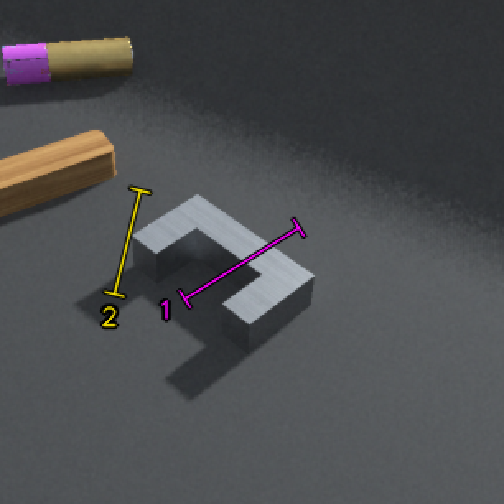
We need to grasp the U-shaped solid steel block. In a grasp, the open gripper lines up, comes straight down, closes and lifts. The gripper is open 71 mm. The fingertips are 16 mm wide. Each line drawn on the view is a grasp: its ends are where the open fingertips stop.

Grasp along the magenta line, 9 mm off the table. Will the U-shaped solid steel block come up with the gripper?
Yes
